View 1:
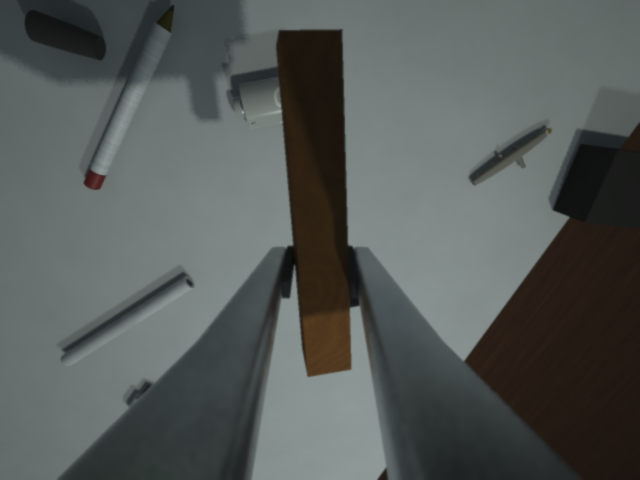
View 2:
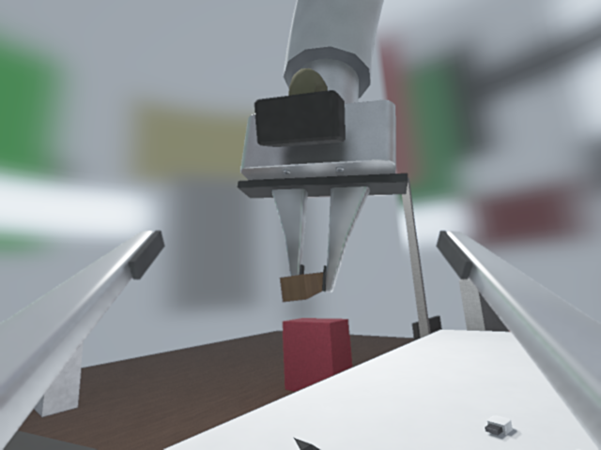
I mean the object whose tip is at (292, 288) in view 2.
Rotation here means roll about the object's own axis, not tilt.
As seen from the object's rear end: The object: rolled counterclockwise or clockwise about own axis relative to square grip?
clockwise
